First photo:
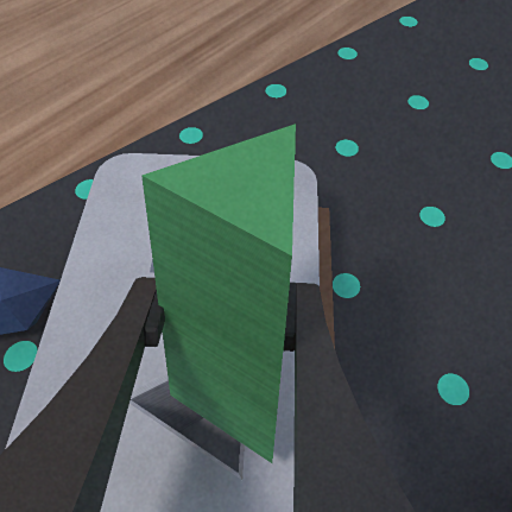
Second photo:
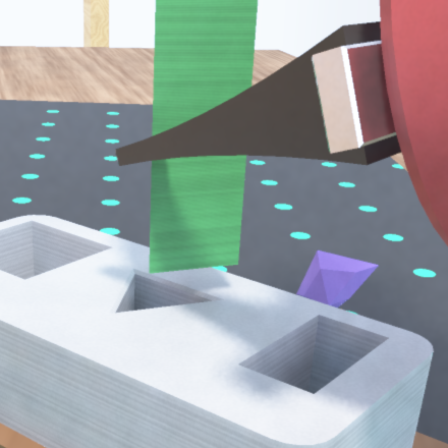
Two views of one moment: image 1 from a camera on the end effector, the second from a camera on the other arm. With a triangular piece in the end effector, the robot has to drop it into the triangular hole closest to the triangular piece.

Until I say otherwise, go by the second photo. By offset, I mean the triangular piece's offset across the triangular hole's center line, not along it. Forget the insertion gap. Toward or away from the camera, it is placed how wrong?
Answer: Too far away from the camera
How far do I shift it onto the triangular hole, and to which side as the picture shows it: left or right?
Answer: 7.5 mm to the left
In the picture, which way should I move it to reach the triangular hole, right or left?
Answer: left
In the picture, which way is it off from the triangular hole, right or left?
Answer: right
